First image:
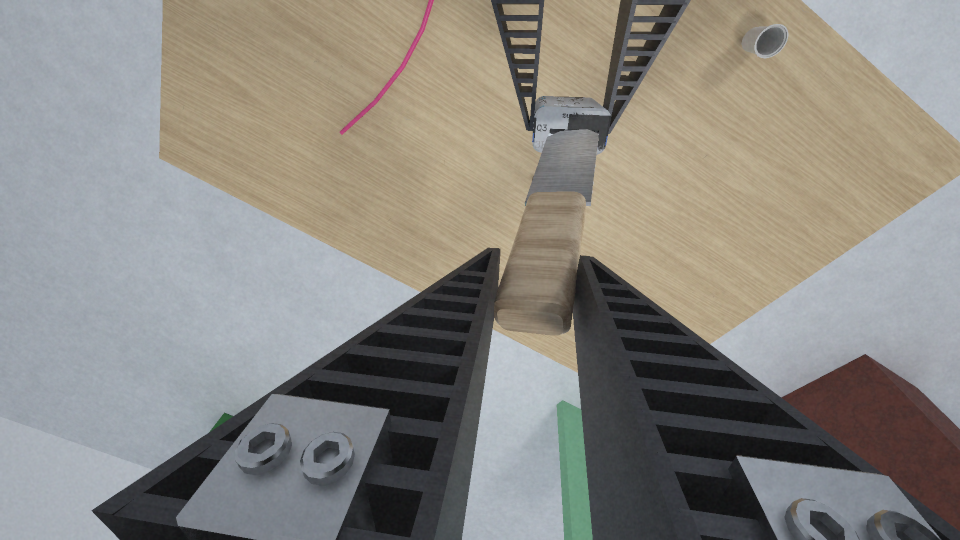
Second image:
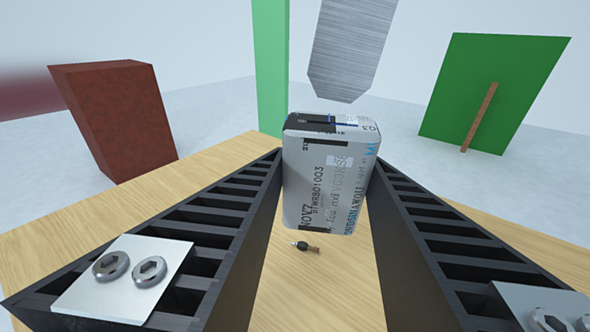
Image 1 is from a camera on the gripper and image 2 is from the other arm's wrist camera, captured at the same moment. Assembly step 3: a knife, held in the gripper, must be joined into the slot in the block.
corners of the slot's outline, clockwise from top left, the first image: [549, 128], [598, 130], [598, 135], [549, 133]
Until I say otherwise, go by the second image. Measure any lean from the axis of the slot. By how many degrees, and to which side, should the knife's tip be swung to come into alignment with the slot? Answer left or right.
7 degrees, right
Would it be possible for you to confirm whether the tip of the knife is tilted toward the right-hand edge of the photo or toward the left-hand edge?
It is tilted toward the left-hand edge.
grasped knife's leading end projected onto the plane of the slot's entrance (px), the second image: [330, 125]
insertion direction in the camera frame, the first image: [0.13, -0.50, 0.85]
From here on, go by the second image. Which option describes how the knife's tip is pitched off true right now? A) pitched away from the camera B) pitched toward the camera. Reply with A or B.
B
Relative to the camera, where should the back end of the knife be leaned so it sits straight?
Toward the camera
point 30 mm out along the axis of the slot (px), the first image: [578, 142]
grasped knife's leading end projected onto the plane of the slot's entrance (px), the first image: [572, 127]
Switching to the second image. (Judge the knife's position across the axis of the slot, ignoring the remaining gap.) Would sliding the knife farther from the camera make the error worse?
No
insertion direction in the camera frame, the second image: [-0.03, 0.81, 0.59]
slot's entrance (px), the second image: [327, 123]
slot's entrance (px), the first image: [573, 132]
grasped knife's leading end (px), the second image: [333, 100]
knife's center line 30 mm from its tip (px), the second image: [355, 19]
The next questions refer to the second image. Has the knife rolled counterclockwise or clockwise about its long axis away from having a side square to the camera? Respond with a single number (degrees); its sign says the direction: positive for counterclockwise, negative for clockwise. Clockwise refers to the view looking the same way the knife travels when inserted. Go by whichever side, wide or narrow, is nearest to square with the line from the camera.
14
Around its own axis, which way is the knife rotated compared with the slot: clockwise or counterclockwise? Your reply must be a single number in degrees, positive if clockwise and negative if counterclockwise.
-9
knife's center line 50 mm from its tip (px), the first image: [563, 175]
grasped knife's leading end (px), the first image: [573, 130]
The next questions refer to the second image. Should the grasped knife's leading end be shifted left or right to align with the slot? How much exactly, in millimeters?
left, 1.6 mm
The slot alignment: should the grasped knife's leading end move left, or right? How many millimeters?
left, 1.6 mm
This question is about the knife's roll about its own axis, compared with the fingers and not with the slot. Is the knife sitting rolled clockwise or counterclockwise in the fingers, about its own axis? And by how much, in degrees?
counterclockwise, 10°
